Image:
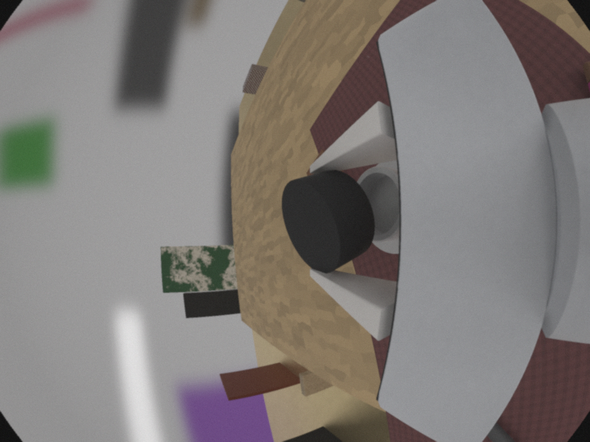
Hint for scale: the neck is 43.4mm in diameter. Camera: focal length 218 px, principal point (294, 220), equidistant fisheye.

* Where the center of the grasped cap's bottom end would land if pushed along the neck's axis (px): (368, 214)
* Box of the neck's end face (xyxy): [351, 167, 404, 240]
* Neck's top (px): (375, 203)
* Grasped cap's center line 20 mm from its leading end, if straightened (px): (307, 213)
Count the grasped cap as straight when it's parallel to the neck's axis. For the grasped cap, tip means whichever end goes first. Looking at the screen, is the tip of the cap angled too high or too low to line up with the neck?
Too high
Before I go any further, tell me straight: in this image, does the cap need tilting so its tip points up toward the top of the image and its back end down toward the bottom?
No
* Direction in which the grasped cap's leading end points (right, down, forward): [0.84, -0.32, 0.43]
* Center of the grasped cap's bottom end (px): (340, 214)
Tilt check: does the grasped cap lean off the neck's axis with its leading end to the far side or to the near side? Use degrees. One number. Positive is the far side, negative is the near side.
2
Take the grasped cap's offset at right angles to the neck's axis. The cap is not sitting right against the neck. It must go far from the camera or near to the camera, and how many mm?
Near to the camera, by 5.4 mm.
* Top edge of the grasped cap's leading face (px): (330, 170)
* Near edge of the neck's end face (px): (404, 204)
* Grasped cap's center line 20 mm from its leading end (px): (309, 226)
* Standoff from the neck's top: 20.9 mm
